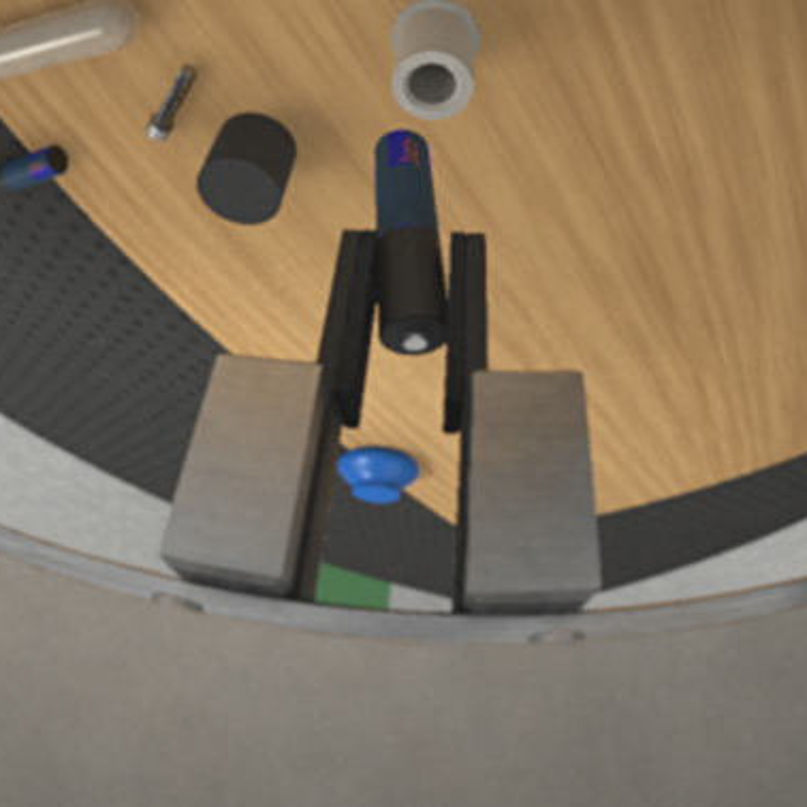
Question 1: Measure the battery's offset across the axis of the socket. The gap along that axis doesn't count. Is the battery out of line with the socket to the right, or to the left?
left

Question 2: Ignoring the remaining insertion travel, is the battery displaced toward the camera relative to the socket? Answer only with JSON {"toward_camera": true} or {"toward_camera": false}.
{"toward_camera": true}

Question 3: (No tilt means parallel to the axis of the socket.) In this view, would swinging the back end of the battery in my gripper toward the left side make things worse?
No

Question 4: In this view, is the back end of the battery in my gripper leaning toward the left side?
No

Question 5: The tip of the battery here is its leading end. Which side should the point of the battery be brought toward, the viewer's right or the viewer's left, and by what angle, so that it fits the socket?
The viewer's right, 7°
